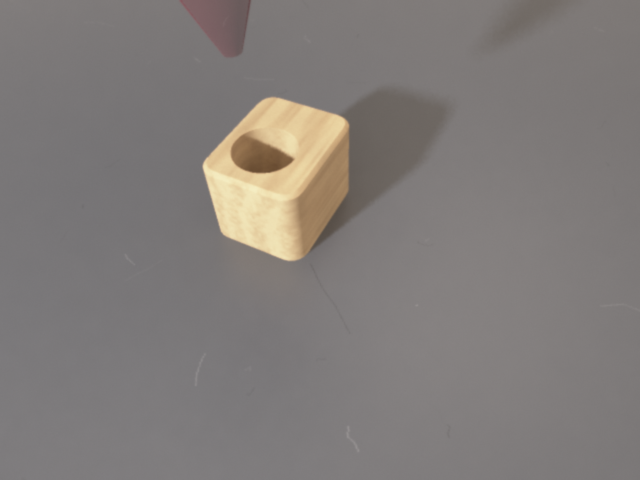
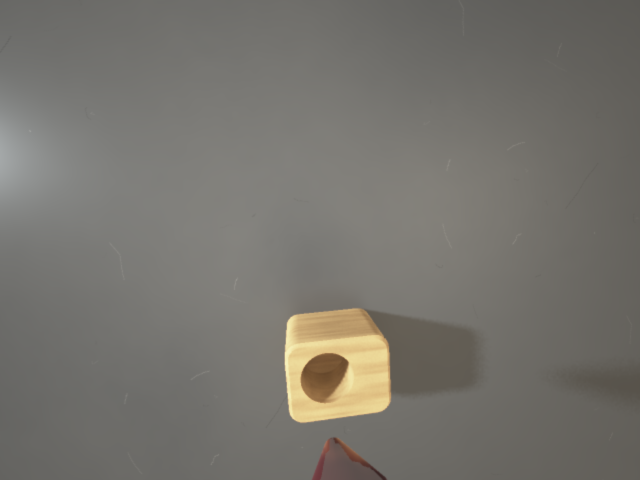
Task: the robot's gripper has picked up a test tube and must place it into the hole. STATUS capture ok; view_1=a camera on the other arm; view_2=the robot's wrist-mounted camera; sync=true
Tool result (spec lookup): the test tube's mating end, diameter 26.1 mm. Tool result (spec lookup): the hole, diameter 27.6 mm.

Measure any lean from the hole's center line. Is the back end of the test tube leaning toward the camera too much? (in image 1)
No
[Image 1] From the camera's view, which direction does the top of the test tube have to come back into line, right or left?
Right
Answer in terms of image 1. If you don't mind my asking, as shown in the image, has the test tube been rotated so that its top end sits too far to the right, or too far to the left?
Its top end sits 5° too far to the left.
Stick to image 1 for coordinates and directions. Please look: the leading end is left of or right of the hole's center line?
left
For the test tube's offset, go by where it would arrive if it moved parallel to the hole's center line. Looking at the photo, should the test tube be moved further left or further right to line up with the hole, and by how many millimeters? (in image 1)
Further right, 5.6 mm
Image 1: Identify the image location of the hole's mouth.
[264, 149]
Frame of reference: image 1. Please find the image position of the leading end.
[232, 52]
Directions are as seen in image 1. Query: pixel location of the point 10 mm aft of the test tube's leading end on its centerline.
[225, 23]
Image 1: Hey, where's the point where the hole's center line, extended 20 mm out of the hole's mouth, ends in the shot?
[258, 108]
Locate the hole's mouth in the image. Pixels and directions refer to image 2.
[327, 378]
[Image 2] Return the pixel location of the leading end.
[333, 446]
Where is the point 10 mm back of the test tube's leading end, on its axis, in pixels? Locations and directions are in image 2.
[339, 472]
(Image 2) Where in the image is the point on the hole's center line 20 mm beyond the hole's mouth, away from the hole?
[333, 407]
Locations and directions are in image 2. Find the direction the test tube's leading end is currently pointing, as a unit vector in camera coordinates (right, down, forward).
[-0.13, 0.02, 0.99]
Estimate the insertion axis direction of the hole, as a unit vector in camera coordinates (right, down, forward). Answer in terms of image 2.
[-0.10, -0.11, 0.99]
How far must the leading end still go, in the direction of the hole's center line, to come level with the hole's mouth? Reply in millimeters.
43.1 mm
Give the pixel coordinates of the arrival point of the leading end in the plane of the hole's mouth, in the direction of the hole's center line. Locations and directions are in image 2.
[321, 370]
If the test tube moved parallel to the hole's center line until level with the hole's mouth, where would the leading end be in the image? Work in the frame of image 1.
[250, 150]
